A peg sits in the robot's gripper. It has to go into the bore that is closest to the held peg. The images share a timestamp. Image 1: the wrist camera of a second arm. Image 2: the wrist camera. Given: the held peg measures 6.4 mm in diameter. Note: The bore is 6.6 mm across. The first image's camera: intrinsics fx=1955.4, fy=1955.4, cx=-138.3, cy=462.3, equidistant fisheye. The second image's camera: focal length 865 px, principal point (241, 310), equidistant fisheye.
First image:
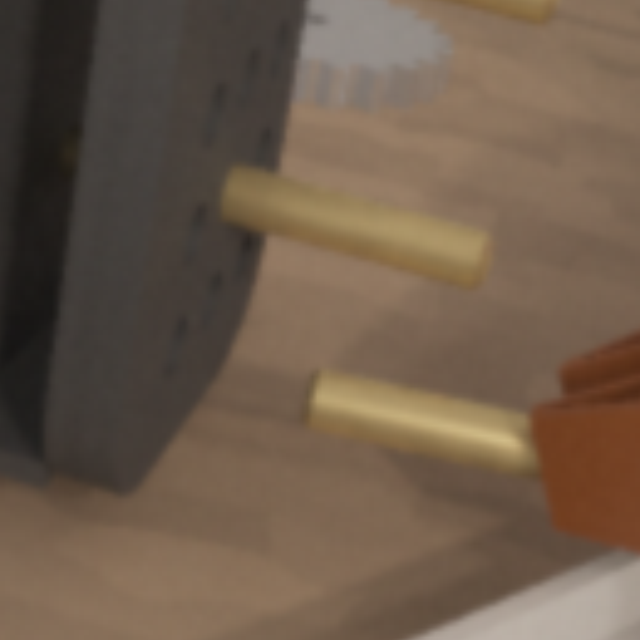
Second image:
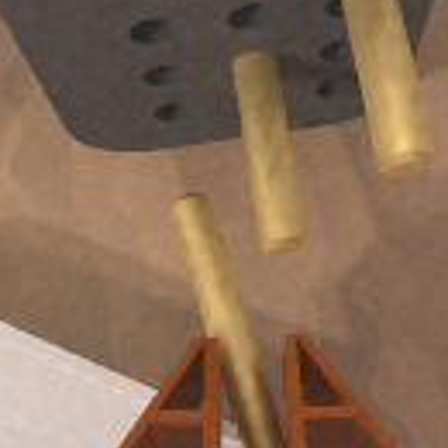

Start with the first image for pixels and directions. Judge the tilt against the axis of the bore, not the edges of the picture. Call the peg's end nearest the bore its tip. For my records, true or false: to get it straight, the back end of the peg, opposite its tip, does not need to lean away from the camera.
True
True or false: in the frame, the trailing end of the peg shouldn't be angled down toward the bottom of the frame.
False
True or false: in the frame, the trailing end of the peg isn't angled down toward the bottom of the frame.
True
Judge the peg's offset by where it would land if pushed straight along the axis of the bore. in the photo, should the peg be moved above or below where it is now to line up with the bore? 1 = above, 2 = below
1
